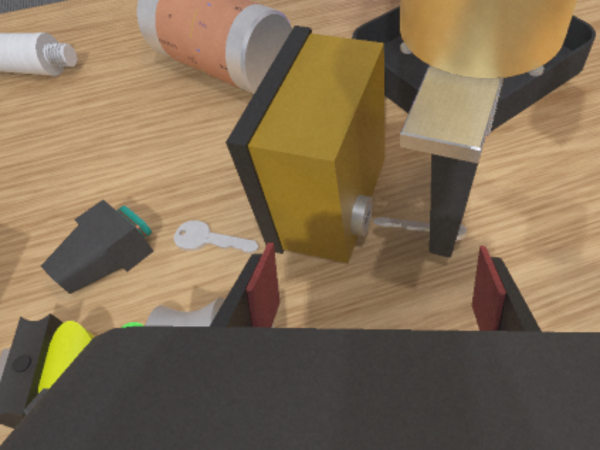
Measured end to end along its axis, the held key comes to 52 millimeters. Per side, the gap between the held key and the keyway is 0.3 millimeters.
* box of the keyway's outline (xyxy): [365, 209, 369, 224]

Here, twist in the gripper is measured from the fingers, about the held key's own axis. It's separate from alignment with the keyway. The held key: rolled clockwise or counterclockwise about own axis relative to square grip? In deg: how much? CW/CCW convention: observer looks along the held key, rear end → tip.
Unclear from this view: probably between 42° clockwise and 2° counterclockwise. A closer look or another angle would help.

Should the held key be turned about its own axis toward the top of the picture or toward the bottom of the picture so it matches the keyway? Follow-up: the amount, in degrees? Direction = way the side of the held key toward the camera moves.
Can't tell exactly from this view: somewhere between 4° up and 40° down. I'd look again from closer, or from another side.
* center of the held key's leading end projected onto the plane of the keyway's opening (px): [369, 219]
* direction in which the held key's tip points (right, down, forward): [-0.98, -0.14, 0.10]
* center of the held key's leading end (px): [374, 220]

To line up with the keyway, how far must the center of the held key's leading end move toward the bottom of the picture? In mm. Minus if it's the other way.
-1.3

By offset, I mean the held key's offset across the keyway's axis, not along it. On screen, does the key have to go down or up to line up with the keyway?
Up

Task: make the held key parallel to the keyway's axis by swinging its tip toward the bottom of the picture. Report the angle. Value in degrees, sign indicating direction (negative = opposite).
-4

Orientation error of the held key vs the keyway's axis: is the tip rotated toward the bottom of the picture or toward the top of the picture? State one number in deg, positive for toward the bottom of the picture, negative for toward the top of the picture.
4

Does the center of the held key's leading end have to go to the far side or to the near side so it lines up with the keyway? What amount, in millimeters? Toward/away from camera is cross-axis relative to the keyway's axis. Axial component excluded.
Hard to tell from this view: probably between 9.0 mm to the near side and 8.0 mm to the far side. A closer look or another angle would help.

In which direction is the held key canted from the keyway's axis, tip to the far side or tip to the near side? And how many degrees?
3° to the near side

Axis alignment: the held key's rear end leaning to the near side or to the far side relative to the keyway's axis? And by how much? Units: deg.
3° to the far side
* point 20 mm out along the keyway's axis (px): [402, 223]
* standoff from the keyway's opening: 2.9 mm
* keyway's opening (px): [367, 216]
